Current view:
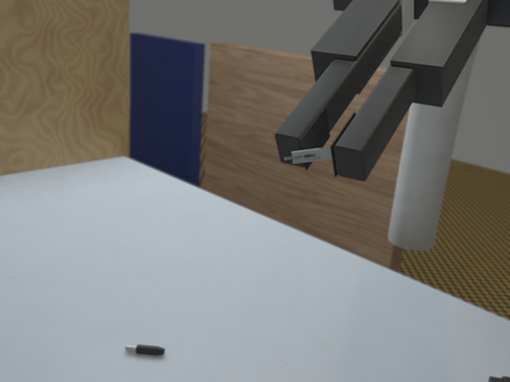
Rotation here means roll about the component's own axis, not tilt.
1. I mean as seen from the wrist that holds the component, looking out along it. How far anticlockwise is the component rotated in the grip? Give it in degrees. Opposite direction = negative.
-18
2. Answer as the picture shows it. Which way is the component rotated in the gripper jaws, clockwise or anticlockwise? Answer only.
anticlockwise
